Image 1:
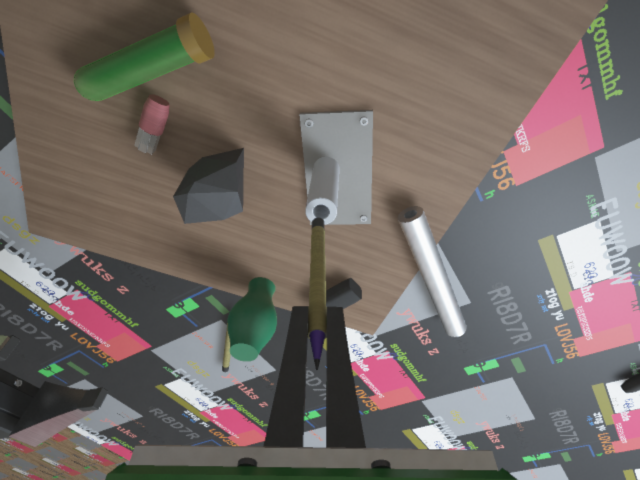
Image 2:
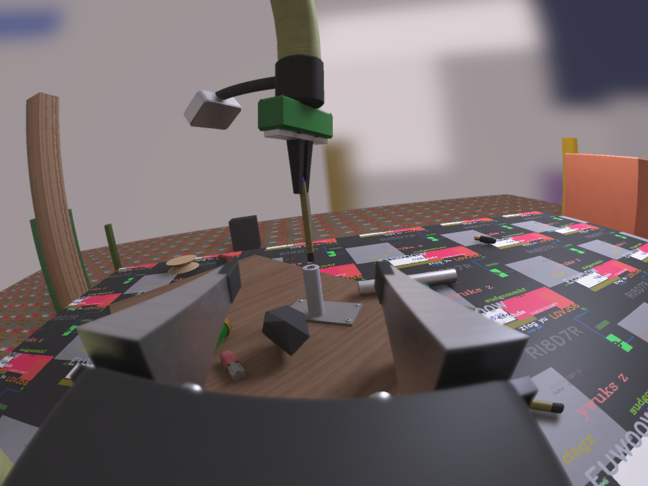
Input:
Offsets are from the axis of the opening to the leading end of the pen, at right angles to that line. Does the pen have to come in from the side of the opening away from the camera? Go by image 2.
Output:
No
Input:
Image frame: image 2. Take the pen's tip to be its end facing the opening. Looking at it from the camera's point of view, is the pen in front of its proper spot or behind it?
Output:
front
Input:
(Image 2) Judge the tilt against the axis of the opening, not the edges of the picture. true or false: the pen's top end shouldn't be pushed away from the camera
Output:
true
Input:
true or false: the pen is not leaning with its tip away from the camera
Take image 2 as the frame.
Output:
true
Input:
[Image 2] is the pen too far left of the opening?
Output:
no
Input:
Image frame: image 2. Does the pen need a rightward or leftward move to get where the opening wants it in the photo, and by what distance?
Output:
Leftward, 1.5 mm
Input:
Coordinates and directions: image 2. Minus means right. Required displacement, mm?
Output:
1.5 mm
